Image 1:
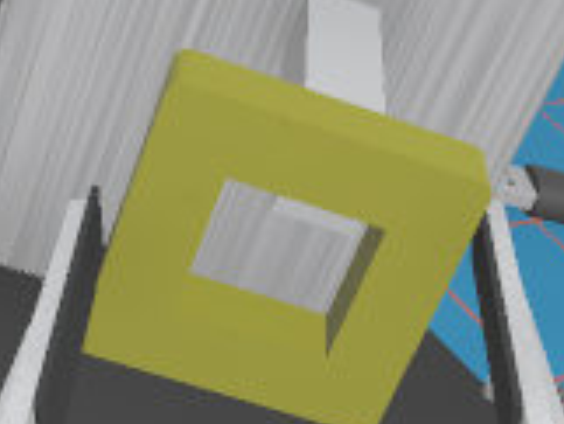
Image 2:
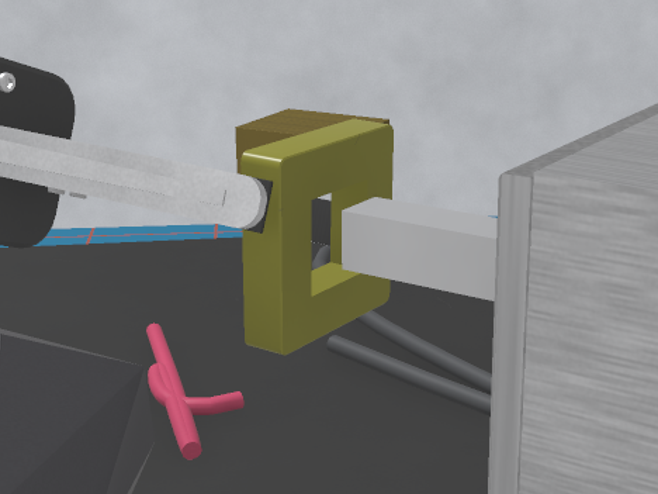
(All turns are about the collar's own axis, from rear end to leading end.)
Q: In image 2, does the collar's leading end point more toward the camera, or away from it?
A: toward
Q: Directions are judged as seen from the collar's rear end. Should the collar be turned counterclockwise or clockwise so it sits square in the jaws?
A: counterclockwise
